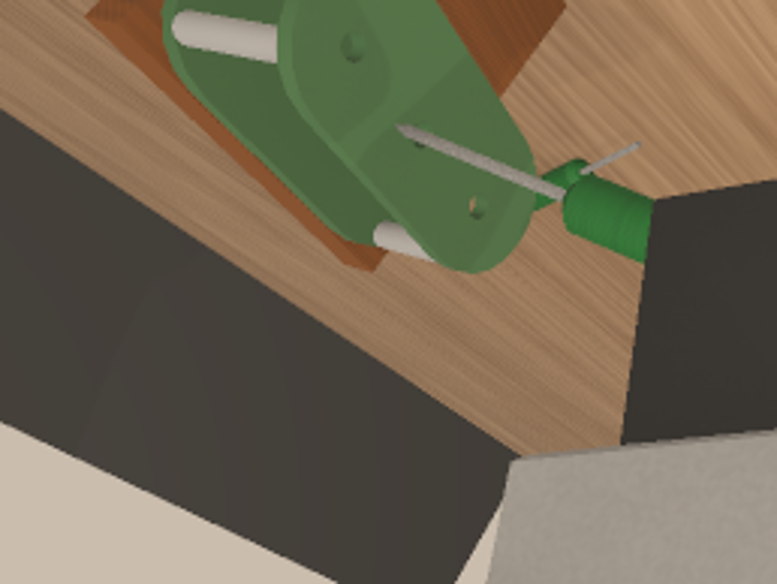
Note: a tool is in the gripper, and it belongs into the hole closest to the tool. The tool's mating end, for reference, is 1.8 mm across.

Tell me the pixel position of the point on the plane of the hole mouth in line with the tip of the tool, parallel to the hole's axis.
(394, 125)

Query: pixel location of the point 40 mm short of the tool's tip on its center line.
(611, 216)

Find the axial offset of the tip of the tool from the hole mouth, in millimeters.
0 mm

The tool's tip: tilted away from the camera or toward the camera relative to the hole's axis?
Toward

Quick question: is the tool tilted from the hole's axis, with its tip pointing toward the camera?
Yes

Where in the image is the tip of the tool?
(395, 125)

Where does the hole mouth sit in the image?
(422, 134)

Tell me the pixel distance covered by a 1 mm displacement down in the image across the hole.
6.4

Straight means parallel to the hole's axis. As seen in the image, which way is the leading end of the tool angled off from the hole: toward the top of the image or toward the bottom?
top

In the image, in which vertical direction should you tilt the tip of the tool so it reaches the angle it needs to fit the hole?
Down

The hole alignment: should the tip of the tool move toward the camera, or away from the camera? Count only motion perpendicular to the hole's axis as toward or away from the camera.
Away

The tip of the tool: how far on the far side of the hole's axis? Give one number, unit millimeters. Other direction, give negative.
-6

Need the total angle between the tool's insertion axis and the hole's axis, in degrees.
9°
